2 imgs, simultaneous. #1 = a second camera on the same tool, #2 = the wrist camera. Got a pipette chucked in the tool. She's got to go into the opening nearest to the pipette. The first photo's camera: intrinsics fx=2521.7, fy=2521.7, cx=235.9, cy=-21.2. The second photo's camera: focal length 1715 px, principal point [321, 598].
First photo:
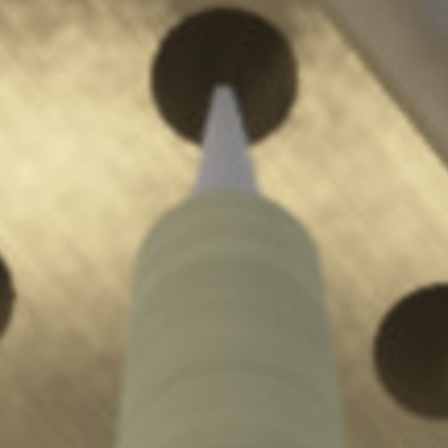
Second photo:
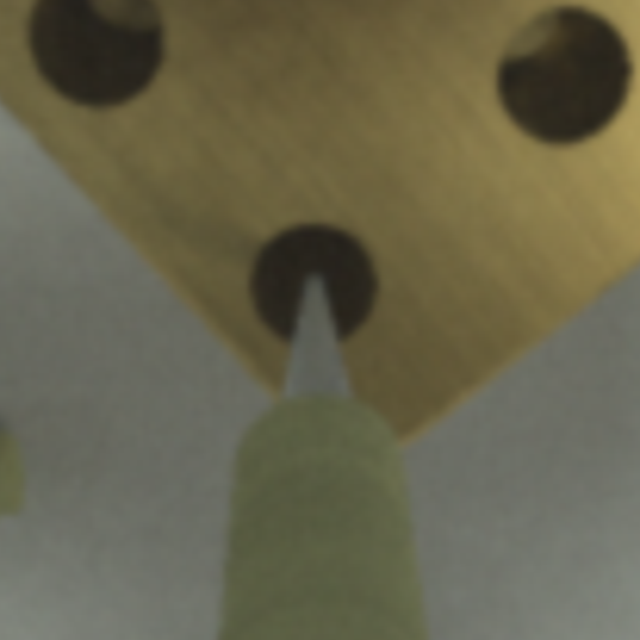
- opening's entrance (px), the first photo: [224, 79]
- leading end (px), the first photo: [223, 94]
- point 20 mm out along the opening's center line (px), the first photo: [224, 135]
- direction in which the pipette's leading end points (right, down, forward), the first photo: [-0.01, -0.21, 0.98]
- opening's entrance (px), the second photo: [313, 285]
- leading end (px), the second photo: [313, 283]
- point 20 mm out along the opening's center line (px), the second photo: [316, 342]
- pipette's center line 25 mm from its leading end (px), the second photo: [315, 356]
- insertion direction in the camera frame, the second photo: [-0.02, -0.45, 0.89]
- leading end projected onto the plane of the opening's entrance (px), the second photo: [313, 277]
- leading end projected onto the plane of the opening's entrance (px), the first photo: [223, 89]
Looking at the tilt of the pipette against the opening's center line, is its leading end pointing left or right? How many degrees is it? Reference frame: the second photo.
0 degrees
